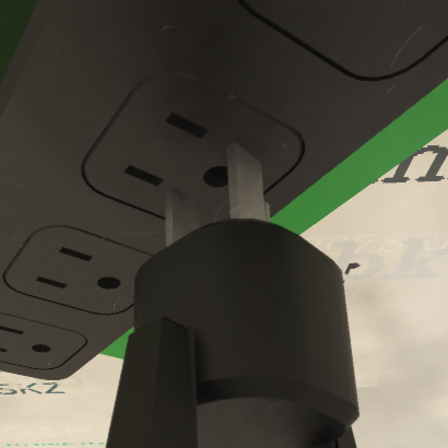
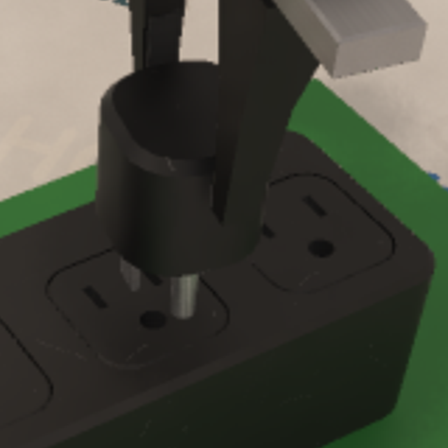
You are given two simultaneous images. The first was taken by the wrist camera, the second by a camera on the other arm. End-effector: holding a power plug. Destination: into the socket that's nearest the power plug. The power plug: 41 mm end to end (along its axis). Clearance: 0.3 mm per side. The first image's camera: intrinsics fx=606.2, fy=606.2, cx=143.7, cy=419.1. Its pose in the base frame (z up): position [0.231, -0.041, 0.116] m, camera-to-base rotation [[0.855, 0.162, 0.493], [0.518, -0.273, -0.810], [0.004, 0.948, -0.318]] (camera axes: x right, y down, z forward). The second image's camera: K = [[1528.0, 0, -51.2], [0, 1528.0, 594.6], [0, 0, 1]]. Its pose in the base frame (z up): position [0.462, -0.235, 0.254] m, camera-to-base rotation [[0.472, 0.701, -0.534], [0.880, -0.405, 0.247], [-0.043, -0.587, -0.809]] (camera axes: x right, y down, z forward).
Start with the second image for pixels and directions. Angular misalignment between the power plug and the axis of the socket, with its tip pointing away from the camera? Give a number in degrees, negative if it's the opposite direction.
0

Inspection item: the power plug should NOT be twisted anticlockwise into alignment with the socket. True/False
False

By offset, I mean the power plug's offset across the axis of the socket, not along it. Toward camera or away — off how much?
2.4 mm toward the camera.

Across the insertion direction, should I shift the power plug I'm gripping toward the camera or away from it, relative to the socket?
I should shift it away from the camera.

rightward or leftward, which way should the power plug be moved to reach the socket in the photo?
leftward
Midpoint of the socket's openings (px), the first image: (190, 164)
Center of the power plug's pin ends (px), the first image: (232, 190)
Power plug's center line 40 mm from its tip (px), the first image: (245, 425)
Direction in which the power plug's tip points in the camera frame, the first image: [0.00, -0.95, 0.32]
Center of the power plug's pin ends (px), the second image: (170, 291)
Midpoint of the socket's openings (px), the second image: (136, 301)
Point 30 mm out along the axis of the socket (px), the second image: (146, 177)
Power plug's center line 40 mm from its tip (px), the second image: (187, 113)
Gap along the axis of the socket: 5.4 mm
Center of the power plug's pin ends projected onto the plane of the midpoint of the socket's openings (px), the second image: (168, 312)
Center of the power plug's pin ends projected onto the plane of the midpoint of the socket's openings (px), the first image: (230, 163)
